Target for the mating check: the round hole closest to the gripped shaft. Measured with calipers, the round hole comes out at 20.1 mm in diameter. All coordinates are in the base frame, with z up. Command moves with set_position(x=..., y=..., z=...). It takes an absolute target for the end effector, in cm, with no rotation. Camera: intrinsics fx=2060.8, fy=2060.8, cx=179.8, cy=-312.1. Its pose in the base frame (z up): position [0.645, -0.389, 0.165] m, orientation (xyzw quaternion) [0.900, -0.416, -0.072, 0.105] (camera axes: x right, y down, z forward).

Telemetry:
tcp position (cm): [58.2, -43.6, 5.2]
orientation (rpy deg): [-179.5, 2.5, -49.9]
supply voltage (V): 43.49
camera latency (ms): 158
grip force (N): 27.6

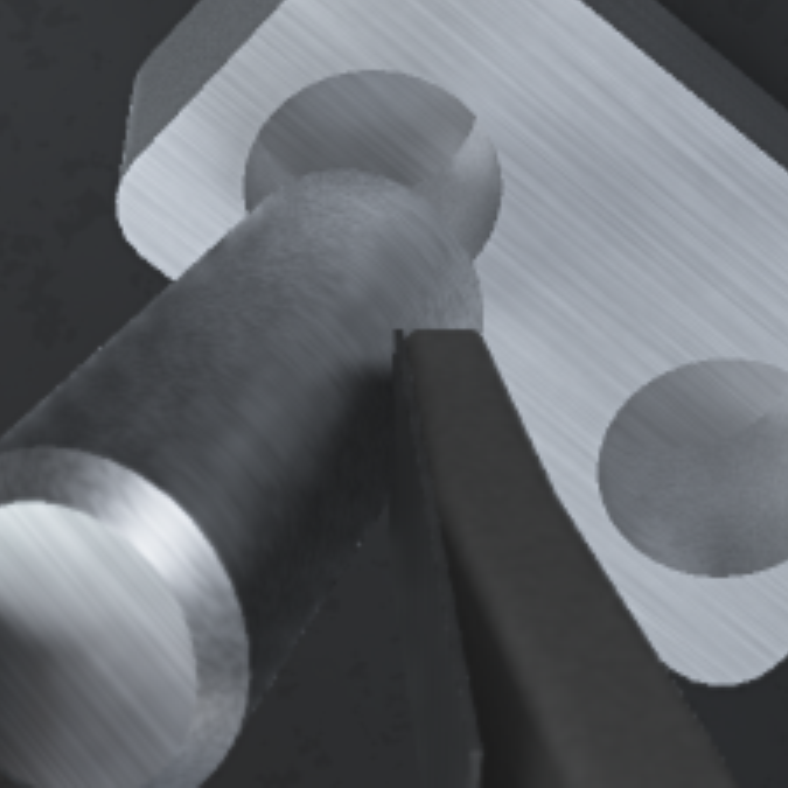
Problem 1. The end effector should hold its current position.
set_position(x=58.2, y=-43.6, z=5.2)
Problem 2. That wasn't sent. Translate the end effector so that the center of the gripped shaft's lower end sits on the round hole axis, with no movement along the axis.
set_position(x=58.5, y=-43.5, z=5.2)
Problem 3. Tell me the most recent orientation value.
[-179.5, 2.5, -49.9]
